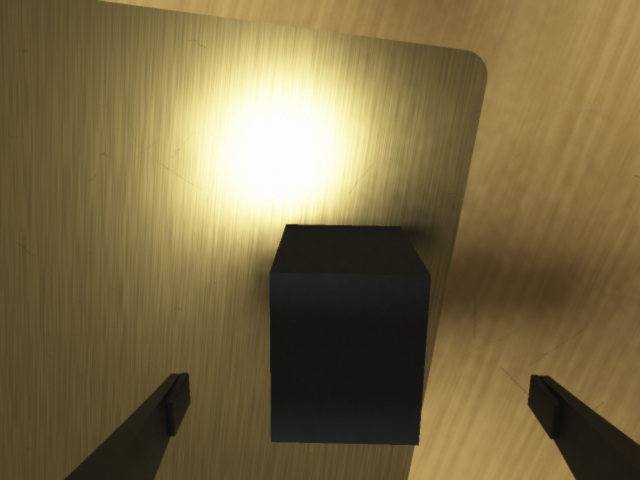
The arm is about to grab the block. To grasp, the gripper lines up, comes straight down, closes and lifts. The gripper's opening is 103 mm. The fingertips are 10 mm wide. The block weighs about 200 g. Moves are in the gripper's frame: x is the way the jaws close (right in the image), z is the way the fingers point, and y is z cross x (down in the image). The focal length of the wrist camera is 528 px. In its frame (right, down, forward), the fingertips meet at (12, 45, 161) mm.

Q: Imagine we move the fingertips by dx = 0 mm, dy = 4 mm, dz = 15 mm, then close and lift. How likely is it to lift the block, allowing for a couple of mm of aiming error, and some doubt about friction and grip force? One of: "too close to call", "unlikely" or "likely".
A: too close to call

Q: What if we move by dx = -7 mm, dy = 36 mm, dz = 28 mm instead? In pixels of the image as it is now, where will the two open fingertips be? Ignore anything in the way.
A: (195, 435) and (472, 438)

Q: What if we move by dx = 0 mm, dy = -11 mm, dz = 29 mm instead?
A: (208, 315) and (500, 316)

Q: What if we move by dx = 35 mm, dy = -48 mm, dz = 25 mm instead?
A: (307, 217) and (622, 218)

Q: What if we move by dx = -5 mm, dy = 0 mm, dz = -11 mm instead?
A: (161, 407) and (524, 409)

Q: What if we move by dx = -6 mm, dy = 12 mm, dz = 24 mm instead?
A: (192, 383) and (482, 385)
